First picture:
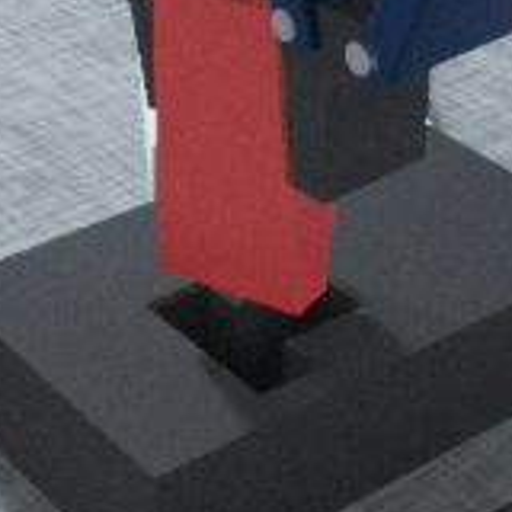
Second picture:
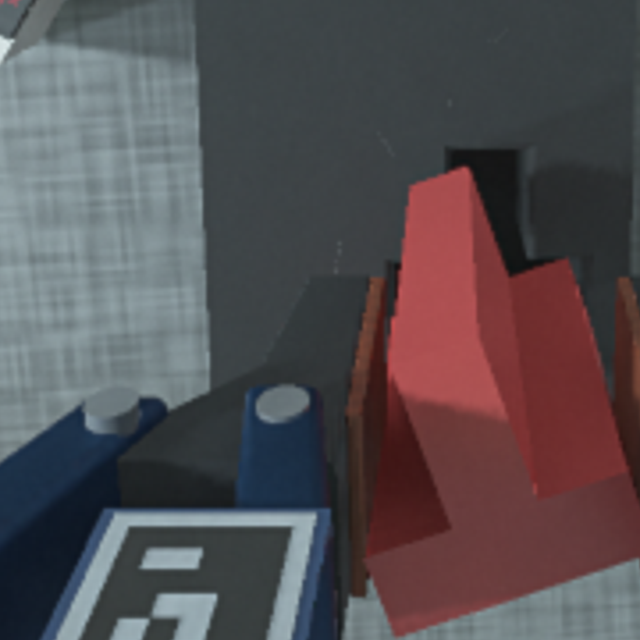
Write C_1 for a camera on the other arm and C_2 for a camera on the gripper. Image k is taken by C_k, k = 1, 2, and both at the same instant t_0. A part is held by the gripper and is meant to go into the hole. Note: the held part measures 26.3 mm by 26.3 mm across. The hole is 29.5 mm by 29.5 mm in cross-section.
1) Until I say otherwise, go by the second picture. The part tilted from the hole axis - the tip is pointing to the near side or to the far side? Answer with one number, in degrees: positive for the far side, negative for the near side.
0.7

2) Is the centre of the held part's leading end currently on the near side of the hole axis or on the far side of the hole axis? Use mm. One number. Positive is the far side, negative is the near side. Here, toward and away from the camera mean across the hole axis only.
-2

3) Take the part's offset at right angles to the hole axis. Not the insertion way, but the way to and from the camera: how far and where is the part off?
2 mm too close to the camera

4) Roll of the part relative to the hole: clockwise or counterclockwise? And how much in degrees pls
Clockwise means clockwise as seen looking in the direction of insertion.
Counterclockwise, 18.8°

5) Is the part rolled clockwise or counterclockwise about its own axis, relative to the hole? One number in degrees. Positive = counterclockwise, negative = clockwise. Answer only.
18.8

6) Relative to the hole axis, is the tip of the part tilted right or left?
Right

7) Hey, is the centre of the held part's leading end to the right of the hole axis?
No

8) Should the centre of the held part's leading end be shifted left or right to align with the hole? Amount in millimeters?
Right, 3 mm
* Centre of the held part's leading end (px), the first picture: [270, 255]
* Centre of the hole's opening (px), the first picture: [274, 315]
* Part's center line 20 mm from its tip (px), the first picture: [272, 147]
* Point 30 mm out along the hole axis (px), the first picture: [280, 157]
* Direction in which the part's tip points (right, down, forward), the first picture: [-0.05, 0.80, 0.60]
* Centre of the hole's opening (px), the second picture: [489, 245]
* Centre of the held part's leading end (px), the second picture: [469, 260]
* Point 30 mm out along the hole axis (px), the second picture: [509, 343]
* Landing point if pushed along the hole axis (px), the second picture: [466, 235]
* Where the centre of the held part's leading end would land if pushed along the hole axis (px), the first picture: [269, 301]
